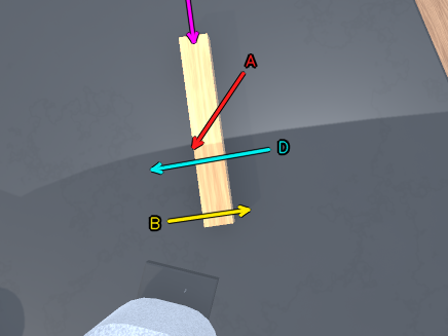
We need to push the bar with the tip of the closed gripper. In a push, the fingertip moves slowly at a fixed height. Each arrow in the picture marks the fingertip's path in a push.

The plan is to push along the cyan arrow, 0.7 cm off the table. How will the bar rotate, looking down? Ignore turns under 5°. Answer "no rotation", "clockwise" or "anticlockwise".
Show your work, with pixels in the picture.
The push goes from [268, 149] to [152, 169].
In the picture, it goes mostly left.
The center of mass is at [207, 130].
The push's line passes below the center of mass.
Pushing left, below the center of mass, turns it clockwise.
Answer: clockwise
